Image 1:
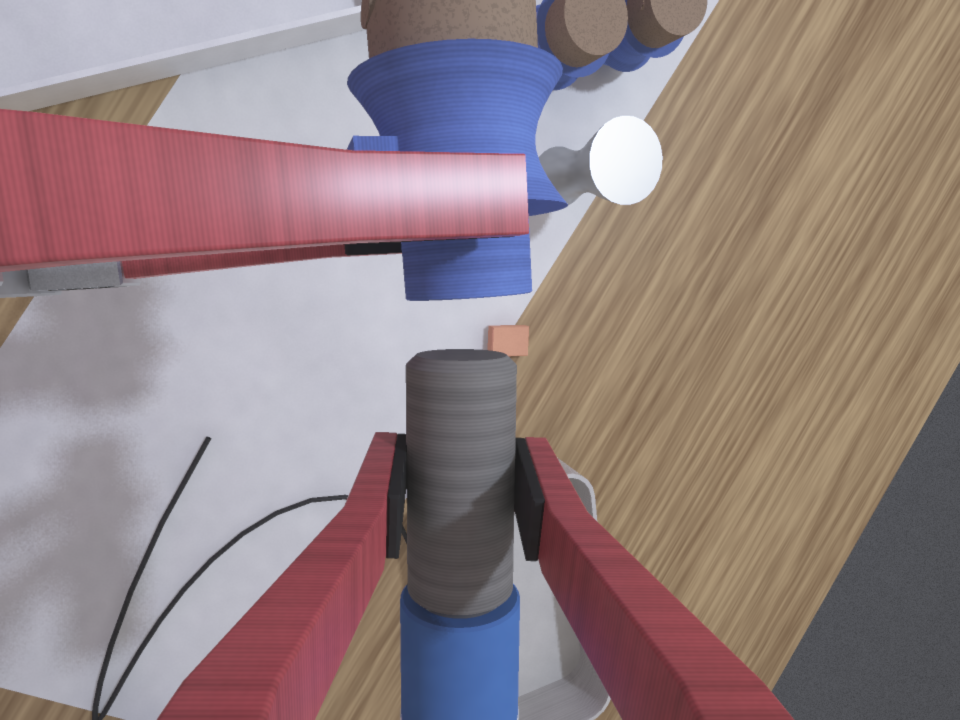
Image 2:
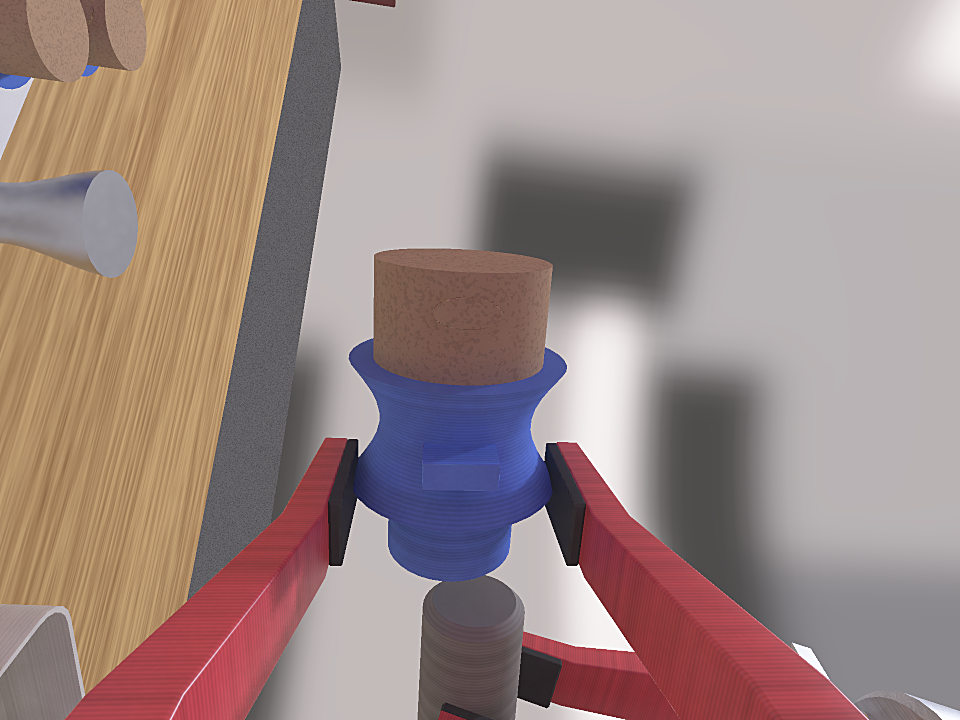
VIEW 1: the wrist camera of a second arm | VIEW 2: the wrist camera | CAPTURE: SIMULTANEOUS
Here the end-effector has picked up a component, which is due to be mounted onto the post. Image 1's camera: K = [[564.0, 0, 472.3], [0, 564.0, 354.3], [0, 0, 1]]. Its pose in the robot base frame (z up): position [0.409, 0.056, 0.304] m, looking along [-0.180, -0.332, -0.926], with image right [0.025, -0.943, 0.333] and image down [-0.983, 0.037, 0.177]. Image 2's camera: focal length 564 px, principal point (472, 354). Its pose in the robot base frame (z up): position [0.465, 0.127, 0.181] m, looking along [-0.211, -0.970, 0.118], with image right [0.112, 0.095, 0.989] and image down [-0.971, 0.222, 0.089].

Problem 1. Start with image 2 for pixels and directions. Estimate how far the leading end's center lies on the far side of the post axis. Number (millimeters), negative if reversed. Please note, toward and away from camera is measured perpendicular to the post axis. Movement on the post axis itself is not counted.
2.9
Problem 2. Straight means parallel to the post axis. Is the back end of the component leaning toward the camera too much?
Yes
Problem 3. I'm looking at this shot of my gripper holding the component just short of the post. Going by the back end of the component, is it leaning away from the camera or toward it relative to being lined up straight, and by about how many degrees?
Toward the camera, 4°
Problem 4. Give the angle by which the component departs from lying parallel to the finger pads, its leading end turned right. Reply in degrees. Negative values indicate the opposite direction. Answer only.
0
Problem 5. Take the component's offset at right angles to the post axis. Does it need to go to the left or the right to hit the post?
right
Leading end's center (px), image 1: (469, 295)
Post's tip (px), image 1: (461, 354)
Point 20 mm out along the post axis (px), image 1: (461, 252)
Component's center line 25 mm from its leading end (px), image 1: (461, 171)
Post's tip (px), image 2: (474, 598)
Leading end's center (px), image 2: (449, 541)
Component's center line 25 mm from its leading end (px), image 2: (454, 435)
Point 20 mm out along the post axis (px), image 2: (480, 513)
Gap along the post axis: 11.4 mm
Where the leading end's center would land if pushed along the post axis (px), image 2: (446, 588)
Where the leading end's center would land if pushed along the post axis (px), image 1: (468, 350)
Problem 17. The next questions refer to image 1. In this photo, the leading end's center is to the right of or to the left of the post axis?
Right
